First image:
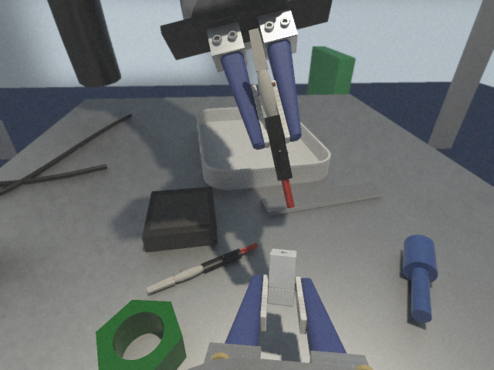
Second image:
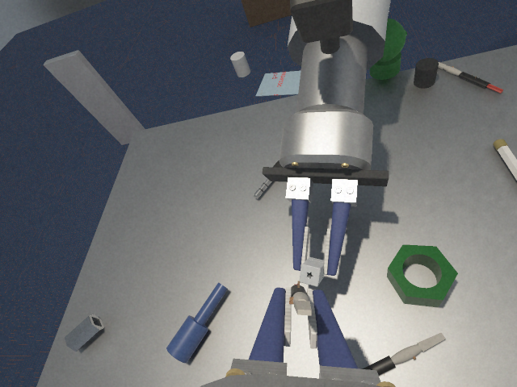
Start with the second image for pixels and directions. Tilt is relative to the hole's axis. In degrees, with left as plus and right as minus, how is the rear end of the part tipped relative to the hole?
-16°
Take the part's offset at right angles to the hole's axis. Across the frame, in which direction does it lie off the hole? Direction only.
left
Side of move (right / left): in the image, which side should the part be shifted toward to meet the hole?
Right
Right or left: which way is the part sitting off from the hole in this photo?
left
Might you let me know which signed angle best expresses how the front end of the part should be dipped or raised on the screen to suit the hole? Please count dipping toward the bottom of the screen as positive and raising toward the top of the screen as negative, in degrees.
-12°
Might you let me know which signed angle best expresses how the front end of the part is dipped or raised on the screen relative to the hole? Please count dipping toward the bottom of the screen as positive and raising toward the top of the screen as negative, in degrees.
+12°
